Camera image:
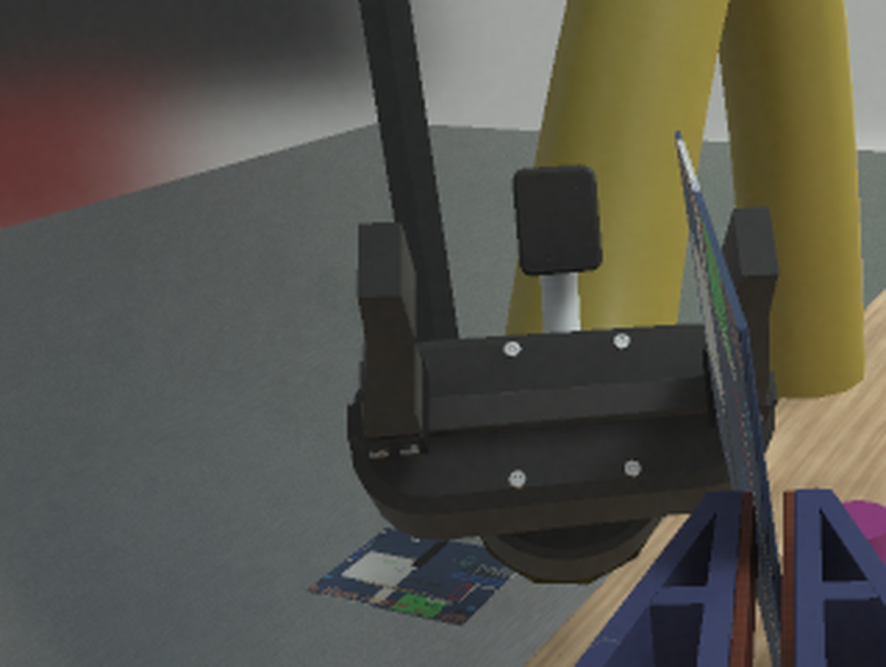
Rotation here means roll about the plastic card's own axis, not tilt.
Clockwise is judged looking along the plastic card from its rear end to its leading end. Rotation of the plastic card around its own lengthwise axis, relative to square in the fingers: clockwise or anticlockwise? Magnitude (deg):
anticlockwise, 5°
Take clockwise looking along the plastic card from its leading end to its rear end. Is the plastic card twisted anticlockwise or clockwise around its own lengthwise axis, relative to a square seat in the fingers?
clockwise
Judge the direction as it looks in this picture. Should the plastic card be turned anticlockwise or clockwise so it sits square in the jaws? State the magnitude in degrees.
clockwise, 5°
